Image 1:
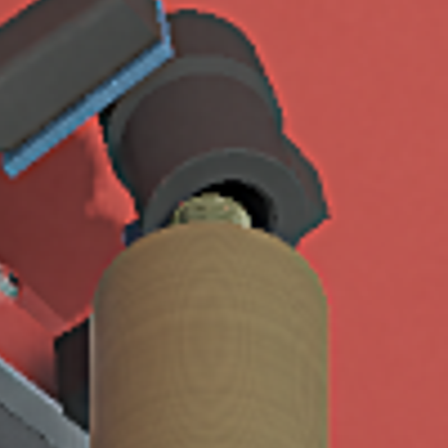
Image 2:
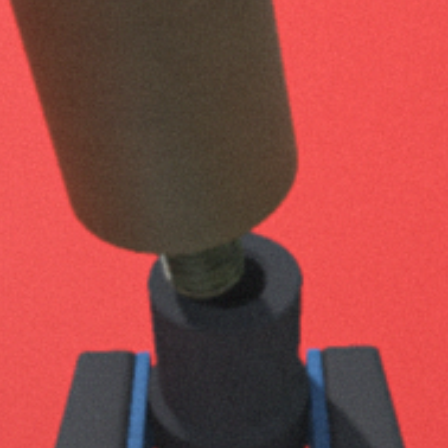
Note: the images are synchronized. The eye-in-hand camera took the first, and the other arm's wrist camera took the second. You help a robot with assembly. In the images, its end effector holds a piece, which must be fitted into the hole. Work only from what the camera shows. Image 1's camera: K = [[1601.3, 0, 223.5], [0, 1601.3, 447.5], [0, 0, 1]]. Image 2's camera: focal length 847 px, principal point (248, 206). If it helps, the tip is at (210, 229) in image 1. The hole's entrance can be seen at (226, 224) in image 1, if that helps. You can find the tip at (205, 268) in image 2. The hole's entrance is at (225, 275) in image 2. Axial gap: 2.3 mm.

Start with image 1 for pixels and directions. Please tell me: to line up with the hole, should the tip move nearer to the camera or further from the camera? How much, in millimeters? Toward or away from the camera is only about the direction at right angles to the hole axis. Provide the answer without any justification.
further, 1.7 mm

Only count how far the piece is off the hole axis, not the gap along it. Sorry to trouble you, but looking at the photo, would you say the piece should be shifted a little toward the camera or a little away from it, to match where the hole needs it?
away

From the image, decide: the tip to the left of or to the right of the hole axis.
left

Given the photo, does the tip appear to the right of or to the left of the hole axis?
left

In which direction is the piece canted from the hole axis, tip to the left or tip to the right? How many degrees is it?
right, 10 degrees

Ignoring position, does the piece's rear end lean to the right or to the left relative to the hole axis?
left
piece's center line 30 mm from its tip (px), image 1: (209, 396)
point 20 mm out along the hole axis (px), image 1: (261, 325)
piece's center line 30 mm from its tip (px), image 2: (161, 74)
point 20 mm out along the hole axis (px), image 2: (220, 142)
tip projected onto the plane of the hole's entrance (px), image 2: (206, 282)
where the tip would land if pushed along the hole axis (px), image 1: (206, 218)
